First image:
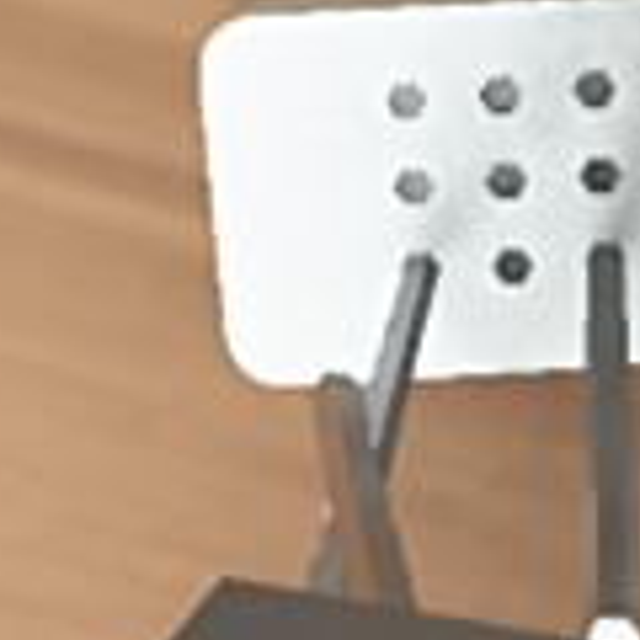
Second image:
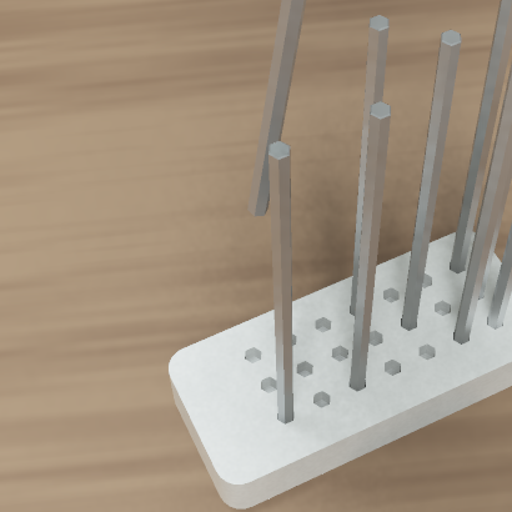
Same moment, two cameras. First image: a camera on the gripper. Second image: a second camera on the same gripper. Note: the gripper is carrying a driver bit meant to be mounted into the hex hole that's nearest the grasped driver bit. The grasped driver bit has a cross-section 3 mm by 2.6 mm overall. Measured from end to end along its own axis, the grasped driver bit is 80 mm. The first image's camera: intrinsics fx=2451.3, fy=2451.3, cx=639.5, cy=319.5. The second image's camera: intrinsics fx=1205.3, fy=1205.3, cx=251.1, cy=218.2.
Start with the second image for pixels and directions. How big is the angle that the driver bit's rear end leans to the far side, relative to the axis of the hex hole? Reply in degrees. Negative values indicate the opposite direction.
+4
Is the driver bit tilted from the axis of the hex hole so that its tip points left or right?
left
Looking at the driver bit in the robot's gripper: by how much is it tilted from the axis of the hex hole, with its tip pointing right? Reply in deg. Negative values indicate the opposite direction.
-8
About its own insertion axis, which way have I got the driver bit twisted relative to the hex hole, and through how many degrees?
Clockwise, through 15 degrees.
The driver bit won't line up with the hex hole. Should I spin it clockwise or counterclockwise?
Spin it 15° counterclockwise.
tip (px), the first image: (335, 392)
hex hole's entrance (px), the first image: (413, 187)
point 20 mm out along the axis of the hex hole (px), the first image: (393, 247)
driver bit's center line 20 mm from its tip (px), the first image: (360, 504)
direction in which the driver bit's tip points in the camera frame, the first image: [-0.18, -0.24, 0.96]
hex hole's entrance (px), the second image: (269, 384)
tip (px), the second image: (257, 209)
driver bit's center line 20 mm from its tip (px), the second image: (274, 111)
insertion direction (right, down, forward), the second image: [0.03, 0.57, 0.82]
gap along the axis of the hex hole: 54.8 mm
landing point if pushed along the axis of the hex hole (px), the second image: (266, 385)
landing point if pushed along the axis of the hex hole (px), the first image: (407, 186)
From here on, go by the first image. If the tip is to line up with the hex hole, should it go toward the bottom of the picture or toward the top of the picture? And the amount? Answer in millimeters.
0.1 mm down
